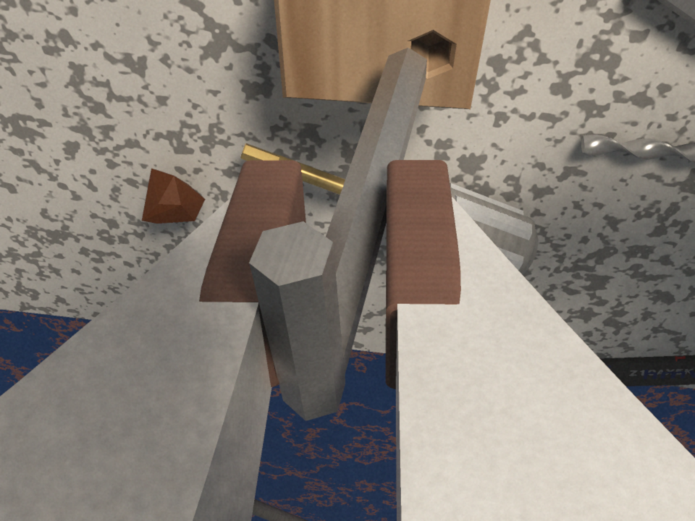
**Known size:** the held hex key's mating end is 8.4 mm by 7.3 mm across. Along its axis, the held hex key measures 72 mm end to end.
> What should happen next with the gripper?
Swing the held hex key's tail end 8° right, pivoting on its tip. Twist it 3° clockwise, as seen from its tail end. Move the held hex key 4 mm right and 2 mm away from the camera. Then push it straight in.
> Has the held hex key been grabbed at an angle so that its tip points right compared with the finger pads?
Yes
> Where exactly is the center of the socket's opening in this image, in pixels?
(430, 55)
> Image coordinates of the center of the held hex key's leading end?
(407, 65)
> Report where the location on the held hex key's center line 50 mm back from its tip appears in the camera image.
(345, 266)
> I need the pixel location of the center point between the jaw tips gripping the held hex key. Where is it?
(345, 198)
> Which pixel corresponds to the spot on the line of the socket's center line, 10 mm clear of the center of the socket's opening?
(429, 85)
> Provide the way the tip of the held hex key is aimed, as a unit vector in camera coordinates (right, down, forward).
[0.23, -0.75, 0.61]
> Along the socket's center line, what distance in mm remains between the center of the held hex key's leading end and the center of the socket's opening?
6 mm
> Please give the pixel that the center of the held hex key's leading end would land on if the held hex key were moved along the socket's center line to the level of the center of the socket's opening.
(409, 47)
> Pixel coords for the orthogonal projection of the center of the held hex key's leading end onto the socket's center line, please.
(429, 73)
